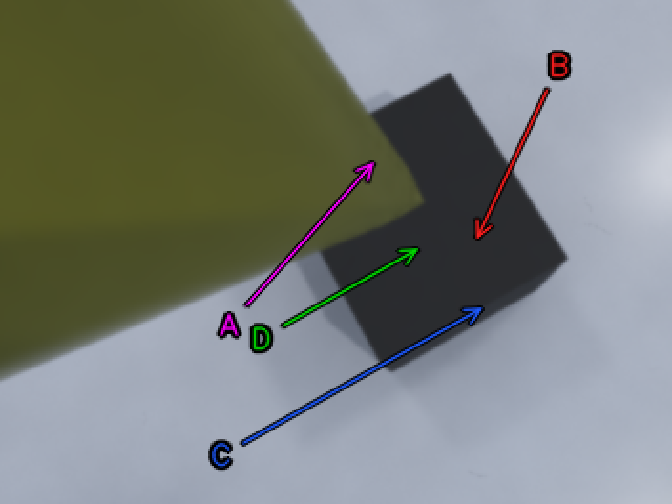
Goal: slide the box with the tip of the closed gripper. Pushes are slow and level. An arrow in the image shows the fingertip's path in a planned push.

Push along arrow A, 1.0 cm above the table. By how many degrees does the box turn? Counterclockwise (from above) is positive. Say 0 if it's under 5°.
-36
